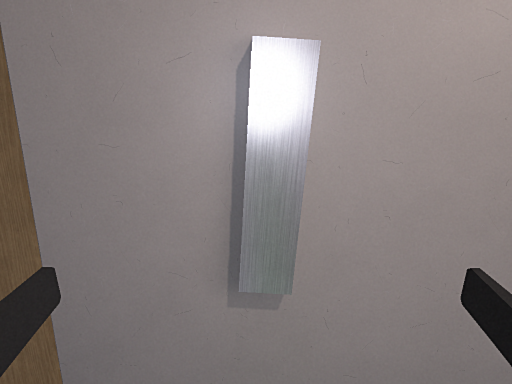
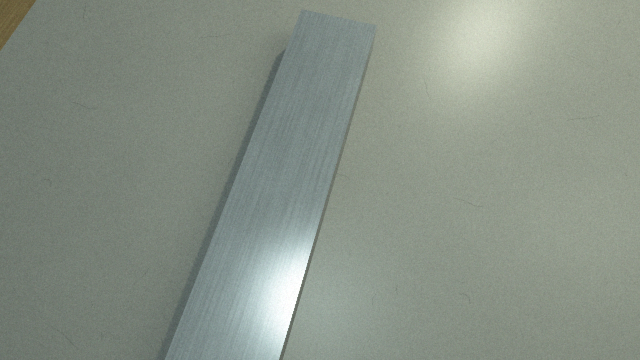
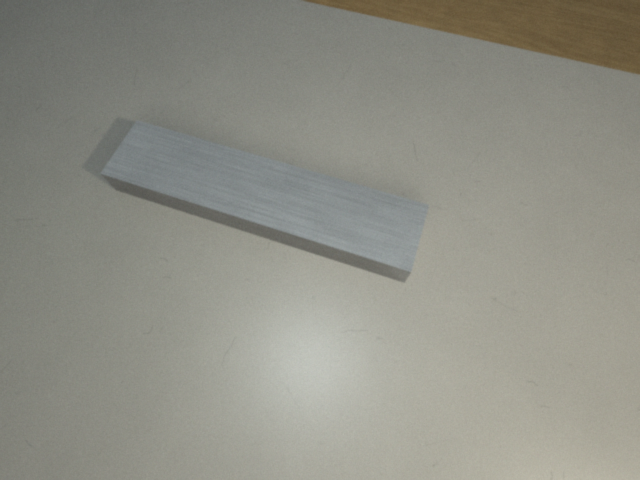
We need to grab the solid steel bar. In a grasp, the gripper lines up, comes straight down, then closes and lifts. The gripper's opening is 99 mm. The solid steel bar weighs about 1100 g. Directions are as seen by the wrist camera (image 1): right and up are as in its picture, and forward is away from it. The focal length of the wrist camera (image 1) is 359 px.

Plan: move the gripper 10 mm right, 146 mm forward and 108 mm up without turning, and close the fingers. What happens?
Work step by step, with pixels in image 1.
Open fingertips: (196, 60) and (349, 60)
Their height above the table: 7 mm
Way in: clear.
The fingers overlap it by 12 mm from their tips.
Width at the pads: 41 mm
Once gripped, the pads press on it head-on.
Weight: about 1100 g
Center of mass: (274, 177), 79 mm horizontally from the middle of where it's gripped
That's more twist than the pads can resist.
Answer: It swings in the fingers, since they grip too far from its center of mass.

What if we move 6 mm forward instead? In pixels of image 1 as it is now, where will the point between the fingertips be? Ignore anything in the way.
(259, 276)

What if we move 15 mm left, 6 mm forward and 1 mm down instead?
(202, 281)

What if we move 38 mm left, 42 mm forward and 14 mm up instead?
(152, 216)

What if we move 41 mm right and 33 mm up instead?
(428, 147)

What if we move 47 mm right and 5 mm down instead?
(451, 302)

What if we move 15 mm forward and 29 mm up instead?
(259, 169)

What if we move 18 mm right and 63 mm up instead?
(332, 26)
